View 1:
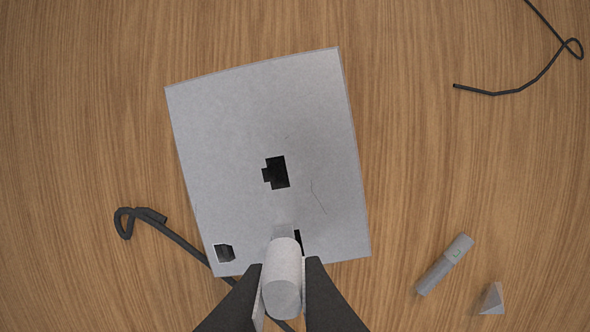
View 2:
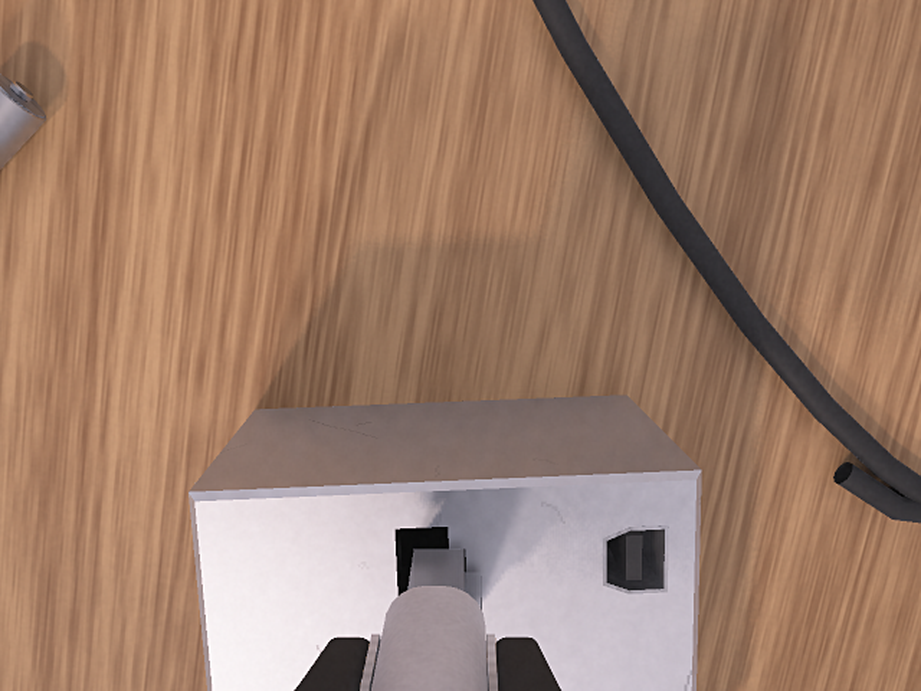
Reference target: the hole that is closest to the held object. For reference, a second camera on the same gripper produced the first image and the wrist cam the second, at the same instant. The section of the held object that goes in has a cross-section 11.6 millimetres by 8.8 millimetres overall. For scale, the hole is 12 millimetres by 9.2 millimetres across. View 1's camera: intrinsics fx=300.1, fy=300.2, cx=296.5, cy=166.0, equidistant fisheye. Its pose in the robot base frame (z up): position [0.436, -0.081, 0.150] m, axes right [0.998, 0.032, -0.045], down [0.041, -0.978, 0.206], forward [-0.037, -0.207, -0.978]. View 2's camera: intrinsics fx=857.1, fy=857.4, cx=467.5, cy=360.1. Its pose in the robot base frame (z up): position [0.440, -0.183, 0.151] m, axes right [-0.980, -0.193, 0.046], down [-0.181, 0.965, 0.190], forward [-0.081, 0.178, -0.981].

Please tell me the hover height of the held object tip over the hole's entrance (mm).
0.3 mm
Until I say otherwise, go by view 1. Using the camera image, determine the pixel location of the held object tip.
(286, 239)
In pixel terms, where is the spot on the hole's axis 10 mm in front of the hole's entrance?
(291, 256)
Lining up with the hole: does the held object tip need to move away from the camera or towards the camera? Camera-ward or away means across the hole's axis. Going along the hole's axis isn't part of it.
away
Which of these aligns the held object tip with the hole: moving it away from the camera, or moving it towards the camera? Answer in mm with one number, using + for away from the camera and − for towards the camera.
1.8
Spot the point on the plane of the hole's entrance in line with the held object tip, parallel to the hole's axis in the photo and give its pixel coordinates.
(286, 239)
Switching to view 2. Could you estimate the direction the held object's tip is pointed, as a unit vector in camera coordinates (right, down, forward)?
[0.00, -0.19, 0.98]
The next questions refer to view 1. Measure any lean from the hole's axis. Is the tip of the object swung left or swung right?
It's swung left.
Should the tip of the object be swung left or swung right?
It should be swung right.
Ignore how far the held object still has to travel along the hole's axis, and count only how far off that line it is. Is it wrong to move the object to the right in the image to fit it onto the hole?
No
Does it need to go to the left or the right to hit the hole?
right
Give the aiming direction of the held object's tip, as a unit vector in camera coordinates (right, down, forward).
[0.00, -0.19, 0.98]
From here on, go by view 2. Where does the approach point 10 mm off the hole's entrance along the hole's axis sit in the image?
(422, 605)
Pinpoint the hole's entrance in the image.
(423, 570)
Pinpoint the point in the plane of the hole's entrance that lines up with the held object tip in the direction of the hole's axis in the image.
(439, 588)
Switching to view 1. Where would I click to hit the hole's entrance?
(293, 244)
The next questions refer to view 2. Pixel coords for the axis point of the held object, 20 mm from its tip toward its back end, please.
(433, 671)
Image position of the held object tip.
(439, 589)
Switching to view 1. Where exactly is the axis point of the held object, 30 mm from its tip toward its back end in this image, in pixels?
(283, 281)
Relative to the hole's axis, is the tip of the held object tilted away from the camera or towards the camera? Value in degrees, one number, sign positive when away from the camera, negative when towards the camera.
1
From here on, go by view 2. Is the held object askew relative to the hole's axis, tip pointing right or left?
right
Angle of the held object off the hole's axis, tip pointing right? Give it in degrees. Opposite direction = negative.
3
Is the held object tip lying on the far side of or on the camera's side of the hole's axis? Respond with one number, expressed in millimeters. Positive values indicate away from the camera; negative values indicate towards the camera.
2.5
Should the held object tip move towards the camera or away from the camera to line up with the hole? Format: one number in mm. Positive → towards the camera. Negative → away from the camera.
2.5
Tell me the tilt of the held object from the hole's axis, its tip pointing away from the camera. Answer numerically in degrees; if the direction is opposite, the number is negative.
0
